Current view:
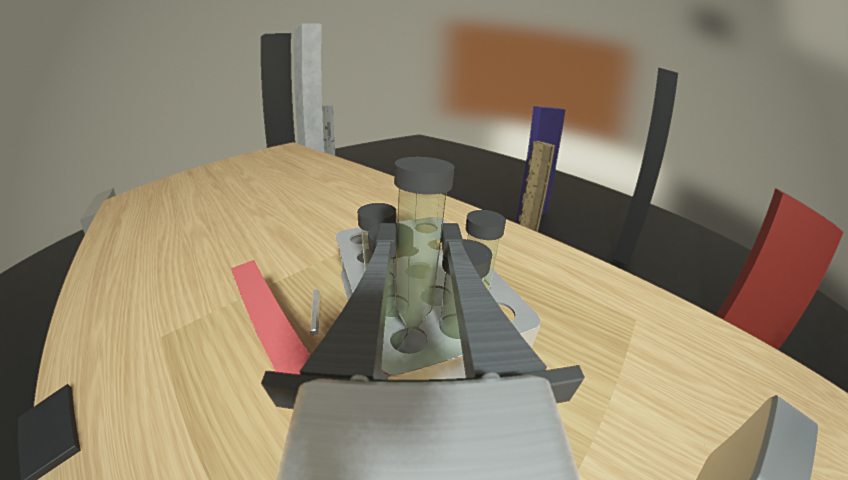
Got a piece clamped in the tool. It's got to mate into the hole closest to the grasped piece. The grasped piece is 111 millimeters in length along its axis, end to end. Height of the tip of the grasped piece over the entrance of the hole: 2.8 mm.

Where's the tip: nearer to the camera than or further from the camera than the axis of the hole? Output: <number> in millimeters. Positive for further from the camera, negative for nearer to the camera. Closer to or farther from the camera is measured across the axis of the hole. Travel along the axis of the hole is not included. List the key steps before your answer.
Tip at [412, 328], hole at [408, 339]
Gap along the axis ≈ 2.8 mm
Pushed straight in, it lands at [412, 331]
Its miss has a component of 8.2 px further from the camera
Scale that way ≈ 1.08 px/mm
Offset = 8.2 / 1.08 = 7.6 mm
So: 7.6
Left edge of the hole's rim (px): [390, 338]
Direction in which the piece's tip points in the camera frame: [-0.08, 0.87, 0.49]
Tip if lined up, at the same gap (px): [408, 336]
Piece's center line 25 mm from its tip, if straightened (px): [412, 300]
